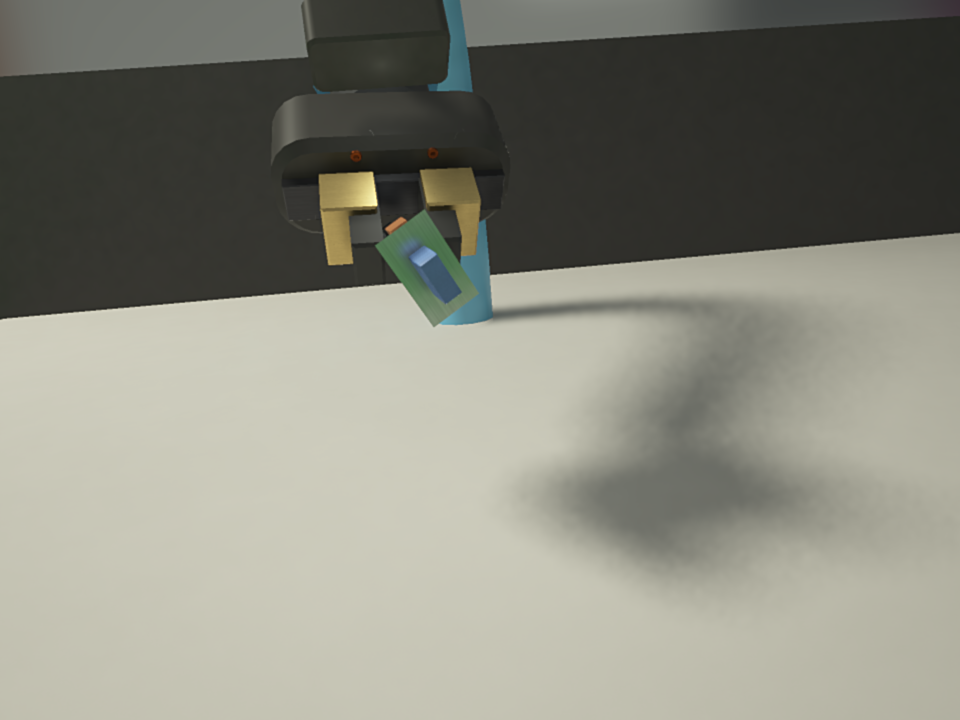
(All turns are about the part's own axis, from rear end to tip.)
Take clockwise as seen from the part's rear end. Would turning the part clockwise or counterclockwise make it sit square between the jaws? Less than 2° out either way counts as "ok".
counterclockwise
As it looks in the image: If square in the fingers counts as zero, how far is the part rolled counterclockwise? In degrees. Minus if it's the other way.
31
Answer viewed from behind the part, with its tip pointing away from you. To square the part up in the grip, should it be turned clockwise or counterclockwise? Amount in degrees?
31° counterclockwise
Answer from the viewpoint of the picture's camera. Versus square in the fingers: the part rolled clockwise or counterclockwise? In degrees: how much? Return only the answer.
31° counterclockwise
